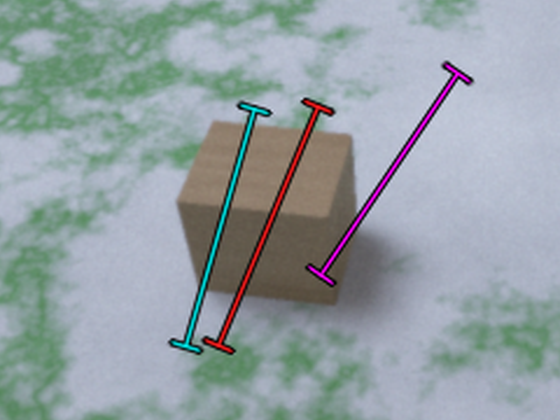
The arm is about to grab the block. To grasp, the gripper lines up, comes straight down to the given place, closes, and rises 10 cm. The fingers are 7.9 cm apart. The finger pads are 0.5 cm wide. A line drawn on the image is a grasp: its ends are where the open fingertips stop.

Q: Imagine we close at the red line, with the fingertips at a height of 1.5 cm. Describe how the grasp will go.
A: It's held firmly, and lifts cleanly.
